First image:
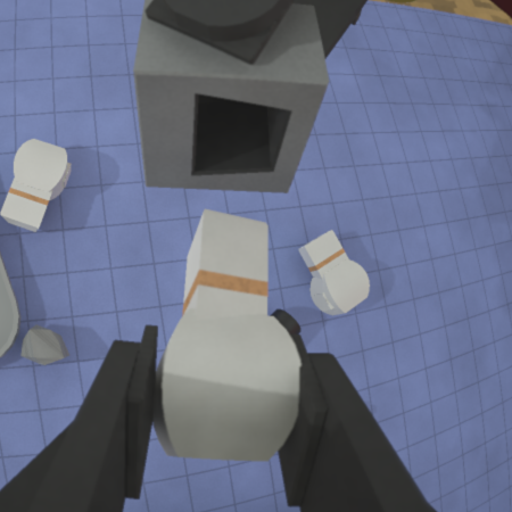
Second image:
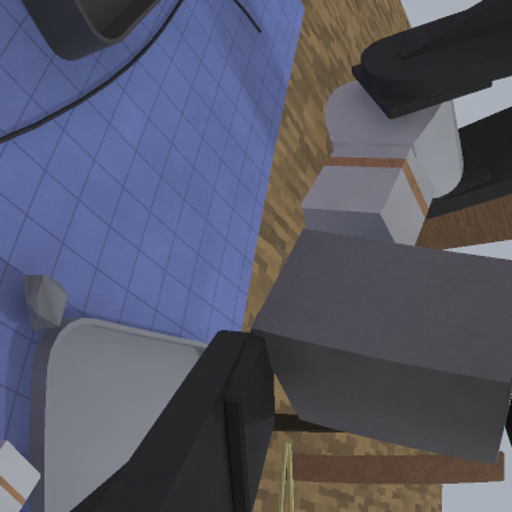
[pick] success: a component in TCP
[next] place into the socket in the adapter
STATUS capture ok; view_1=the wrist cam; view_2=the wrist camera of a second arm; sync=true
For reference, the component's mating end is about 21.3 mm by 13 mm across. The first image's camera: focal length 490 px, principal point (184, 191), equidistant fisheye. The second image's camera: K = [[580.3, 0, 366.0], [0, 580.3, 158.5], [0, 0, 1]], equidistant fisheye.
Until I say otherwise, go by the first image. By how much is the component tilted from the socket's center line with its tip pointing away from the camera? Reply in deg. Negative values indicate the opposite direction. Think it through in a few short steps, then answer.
If it were straight, the component would be seen about 65° from end-on
It's seen about 64° from end-on
Its back end leans 65 - 64 = 1° toward the camera, so its tip points away from the camera
=> 1
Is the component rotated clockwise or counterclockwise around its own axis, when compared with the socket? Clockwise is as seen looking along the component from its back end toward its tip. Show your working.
Across its tip, its midline runs from (196, 232) to (255, 239)
Matched to the socket, that would run from (196, 233) to (256, 237)
So it's rolled about 7° clockwise
=> clockwise
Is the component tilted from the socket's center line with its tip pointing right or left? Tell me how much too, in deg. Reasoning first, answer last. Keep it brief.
Tip at (226, 235)
30 mm back along its center line: (218, 383)
If it were straight, that would be at (223, 383)
The difference has a component of 5.3 px left
At about 5.49 px/mm, that's 5.3 / 5.49 = 1.0 mm
Its back end leans asin(1.0 / 30) = 2° that way, so its tip points right
=> right, 2 degrees
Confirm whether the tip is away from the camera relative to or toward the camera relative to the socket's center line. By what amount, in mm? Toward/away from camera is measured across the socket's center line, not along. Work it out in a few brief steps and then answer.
The first image: tip at (226, 235), socket at (237, 141)
The second image: tip at (348, 234), socket at (422, 295)
Let g be the gap along the axis, d the offset away from the first image's camera, and s the offset to the right in the first image
s ≈ -2.3 mm
In the first image it looks 19.1 mm out along the axis: 0.81 g + 0.59 d + 0.01 s = 19.1
In the second image it looks -16.7 mm across the axis (right is positive): -0.99 d - 0.14 s = -16.7
Solving: g = 11.1 mm, d = 17.2 mm
=> away, 17.2 mm
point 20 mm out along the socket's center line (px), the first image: (239, 240)
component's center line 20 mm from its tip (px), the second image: (381, 167)
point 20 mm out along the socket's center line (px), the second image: (448, 211)
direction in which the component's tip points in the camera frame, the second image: [-0.33, 0.62, -0.72]
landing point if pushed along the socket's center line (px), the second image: (327, 280)
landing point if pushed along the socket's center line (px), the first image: (226, 188)
